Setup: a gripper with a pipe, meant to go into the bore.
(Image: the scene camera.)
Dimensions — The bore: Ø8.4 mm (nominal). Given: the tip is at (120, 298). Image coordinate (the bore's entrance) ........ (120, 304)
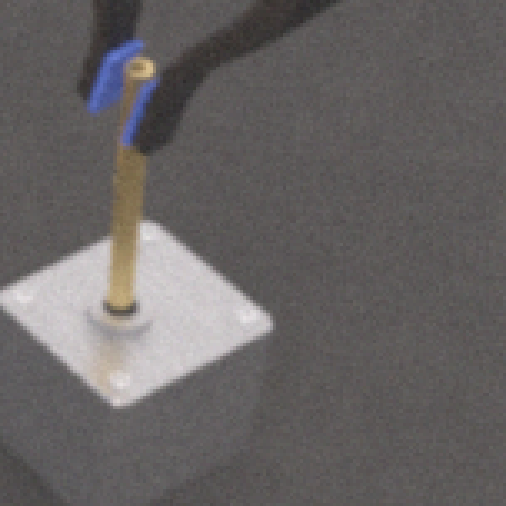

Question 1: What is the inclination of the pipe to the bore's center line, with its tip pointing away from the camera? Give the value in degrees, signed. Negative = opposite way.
+1

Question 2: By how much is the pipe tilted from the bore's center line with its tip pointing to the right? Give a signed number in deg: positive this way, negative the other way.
+3

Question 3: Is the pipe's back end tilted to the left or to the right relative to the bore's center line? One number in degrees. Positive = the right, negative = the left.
-3

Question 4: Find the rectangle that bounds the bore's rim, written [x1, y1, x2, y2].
[102, 292, 139, 317]

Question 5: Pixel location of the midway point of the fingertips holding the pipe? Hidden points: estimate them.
(121, 119)

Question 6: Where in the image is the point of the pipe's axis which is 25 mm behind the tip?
(126, 219)

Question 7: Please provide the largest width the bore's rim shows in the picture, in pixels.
37

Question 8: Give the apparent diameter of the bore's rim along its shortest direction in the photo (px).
24

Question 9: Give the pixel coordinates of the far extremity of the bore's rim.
(122, 292)

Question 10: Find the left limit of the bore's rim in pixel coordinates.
(102, 301)

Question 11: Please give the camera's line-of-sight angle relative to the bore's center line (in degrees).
47

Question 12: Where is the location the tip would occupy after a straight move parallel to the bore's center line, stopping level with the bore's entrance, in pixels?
(119, 304)

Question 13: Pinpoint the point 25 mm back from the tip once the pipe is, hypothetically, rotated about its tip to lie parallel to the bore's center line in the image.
(133, 218)
